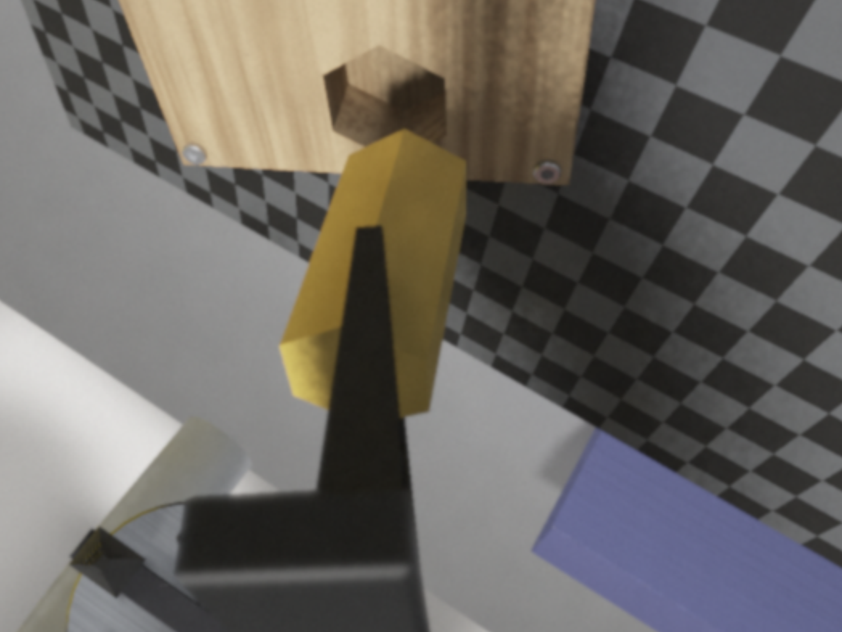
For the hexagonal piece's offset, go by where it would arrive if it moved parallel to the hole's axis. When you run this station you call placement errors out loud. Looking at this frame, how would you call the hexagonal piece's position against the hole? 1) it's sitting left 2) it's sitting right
2
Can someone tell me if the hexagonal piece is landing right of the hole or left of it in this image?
It's landing right of it.
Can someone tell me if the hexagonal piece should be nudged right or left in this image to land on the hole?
It should be nudged left.
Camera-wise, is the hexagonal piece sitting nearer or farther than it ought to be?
farther
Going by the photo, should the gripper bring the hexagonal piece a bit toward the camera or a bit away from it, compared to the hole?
A bit toward the camera, 5 mm.
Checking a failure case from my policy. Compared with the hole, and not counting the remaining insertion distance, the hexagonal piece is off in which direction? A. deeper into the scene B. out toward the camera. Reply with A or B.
A
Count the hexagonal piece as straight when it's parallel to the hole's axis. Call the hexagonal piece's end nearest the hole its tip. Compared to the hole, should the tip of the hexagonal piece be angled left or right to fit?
Left.
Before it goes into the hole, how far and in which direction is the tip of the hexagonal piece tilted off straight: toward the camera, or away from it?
4° away from the camera
